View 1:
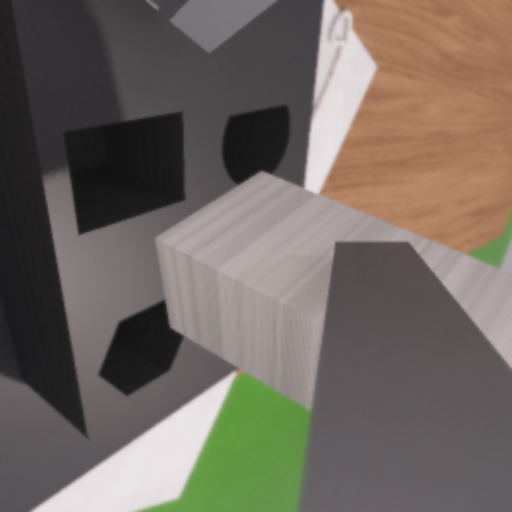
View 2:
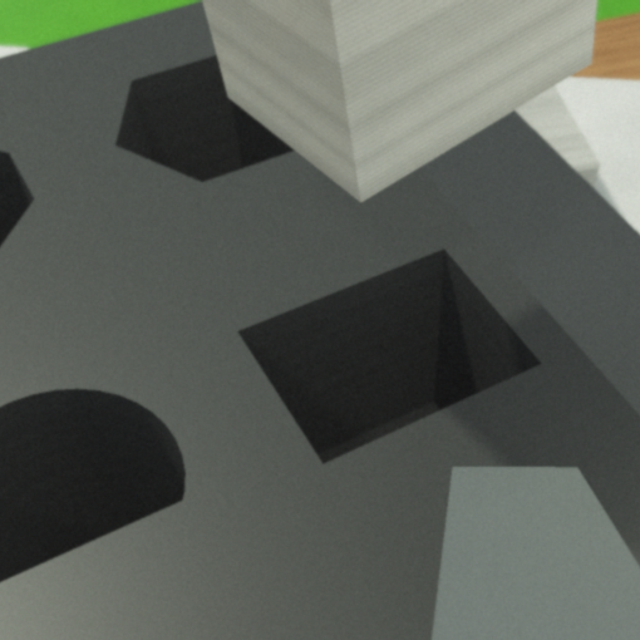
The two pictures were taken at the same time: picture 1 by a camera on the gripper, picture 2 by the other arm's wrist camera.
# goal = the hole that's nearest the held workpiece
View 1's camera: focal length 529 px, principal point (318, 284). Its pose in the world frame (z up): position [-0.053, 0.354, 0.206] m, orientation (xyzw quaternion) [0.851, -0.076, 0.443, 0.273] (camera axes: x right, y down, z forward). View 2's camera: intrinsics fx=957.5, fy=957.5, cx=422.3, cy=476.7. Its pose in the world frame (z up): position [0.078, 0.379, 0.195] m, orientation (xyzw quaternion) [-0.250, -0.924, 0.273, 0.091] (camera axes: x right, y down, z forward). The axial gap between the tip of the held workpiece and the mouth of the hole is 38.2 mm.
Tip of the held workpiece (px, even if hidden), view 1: (214, 246)
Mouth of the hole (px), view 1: (132, 170)
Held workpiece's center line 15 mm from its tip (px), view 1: (264, 271)
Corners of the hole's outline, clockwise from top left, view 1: (63, 132), (182, 111), (185, 200), (78, 235)
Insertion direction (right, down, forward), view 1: [-0.79, -0.40, 0.46]
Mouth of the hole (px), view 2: (388, 347)
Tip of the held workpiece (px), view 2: (409, 85)
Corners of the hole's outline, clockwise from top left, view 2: (237, 331), (444, 248), (541, 363), (323, 464)
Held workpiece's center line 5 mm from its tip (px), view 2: (406, 47)
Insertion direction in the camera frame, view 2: [-0.03, 0.55, 0.83]
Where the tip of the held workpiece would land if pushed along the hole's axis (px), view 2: (404, 308)
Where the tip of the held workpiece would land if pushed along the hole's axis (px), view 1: (115, 195)
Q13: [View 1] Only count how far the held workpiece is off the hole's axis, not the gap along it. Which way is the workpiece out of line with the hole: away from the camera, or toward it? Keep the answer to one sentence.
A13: It is out of line toward the camera.
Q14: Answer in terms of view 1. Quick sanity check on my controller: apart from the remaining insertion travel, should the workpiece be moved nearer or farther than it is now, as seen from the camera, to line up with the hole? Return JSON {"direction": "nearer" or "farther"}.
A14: {"direction": "farther"}
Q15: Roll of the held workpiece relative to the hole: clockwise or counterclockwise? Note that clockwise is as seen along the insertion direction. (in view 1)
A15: Counterclockwise
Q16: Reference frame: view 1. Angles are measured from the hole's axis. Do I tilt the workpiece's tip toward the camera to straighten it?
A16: No.
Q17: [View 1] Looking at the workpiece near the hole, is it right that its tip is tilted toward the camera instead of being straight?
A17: Yes
